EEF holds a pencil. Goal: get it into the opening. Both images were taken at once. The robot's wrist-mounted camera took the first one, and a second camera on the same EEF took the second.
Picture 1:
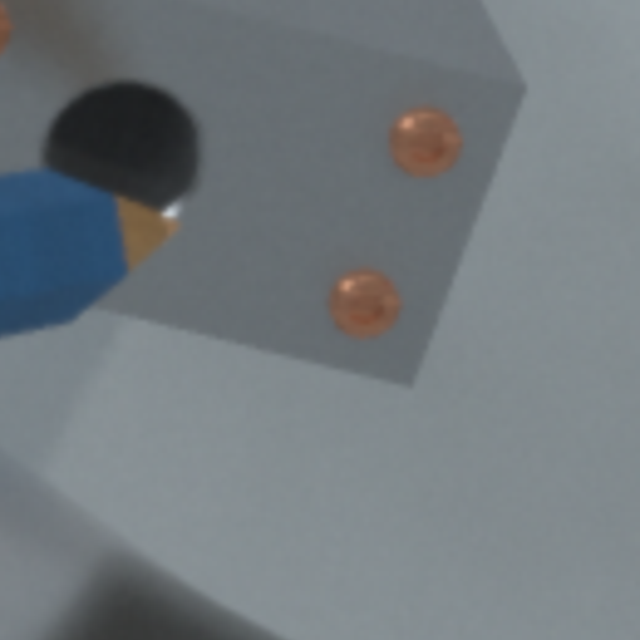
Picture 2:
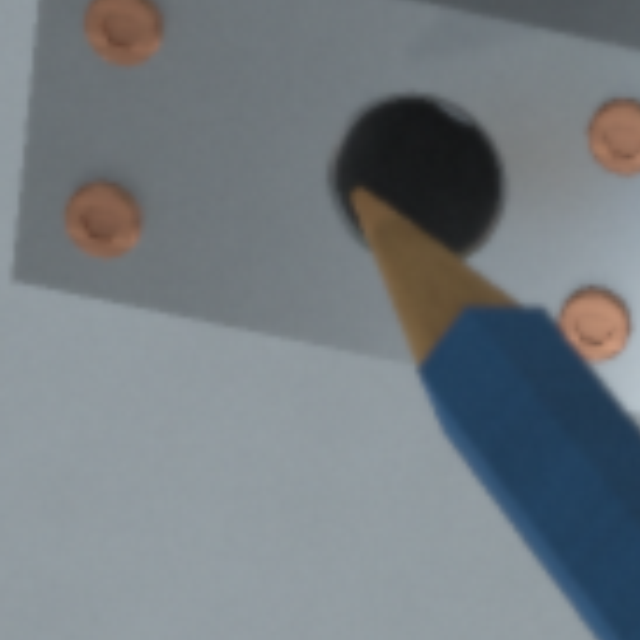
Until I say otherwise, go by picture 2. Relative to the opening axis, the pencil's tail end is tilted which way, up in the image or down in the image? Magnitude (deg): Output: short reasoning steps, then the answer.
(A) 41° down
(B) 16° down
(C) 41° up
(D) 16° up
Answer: Leading end at (359, 196)
30 mm back along its center line: (545, 437)
If it were straight, that would be at (288, 318)
The difference has a component of 145.9 px down in the image
At about 17.13 px/mm, that's 145.9 / 17.13 = 8.5 mm
Its tail end leans asin(8.5 / 30) = 16° that way, so its leading end points up in the image
So: B
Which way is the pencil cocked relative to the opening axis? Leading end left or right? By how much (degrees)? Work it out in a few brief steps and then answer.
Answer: Leading end at (359, 196)
30 mm back along its center line: (545, 437)
If it were straight, that would be at (288, 318)
The difference has a component of 233.1 px right
At about 17.51 px/mm, that's 233.1 / 17.51 = 13.3 mm
Its tail end leans asin(13.3 / 30) = 26° that way, so its leading end points left
So: 26° left
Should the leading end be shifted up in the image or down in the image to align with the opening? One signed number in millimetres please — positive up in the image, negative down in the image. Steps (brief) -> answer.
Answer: Leading end at (359, 196), opening at (417, 181)
Gap along the axis ≈ 9.1 mm
Pushed straight in, it lands at (378, 163)
Its miss has a component of 18.9 px up in the image
Scale that way ≈ 15.5 px/mm
Offset = 18.9 / 15.5 = 1.2 mm
So: -1.2
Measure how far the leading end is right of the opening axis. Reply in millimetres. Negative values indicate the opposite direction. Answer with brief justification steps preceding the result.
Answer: Leading end at (359, 196), opening at (417, 181)
Gap along the axis ≈ 9.1 mm
Pushed straight in, it lands at (378, 163)
Its miss has a component of 37.2 px left
Scale that way ≈ 15.48 px/mm
Offset = 37.2 / 15.48 = 2.4 mm
So: -2.4
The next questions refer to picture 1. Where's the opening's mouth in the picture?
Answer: (123, 157)
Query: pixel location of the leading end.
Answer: (172, 225)
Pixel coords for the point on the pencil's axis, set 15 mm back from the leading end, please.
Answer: (96, 238)
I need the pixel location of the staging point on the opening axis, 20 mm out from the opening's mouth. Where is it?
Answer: (155, 272)
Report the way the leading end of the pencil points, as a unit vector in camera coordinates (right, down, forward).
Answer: [0.51, -0.05, 0.86]
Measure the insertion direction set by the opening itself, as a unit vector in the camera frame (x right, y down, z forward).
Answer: [0.07, -0.38, 0.92]
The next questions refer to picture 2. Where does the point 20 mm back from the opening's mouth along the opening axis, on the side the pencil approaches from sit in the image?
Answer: (377, 256)
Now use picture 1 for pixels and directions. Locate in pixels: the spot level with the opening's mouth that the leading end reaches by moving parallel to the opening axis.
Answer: (156, 174)
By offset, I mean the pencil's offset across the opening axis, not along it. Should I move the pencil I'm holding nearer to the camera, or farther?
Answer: I should move it nearer.
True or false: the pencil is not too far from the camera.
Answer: False
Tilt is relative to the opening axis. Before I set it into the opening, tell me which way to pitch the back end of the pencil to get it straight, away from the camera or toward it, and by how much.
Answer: Away from the camera by 26°
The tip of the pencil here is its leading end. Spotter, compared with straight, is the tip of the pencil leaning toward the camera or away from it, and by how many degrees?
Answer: Away from the camera, 26°
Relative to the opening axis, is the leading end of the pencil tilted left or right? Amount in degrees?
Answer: 19° right
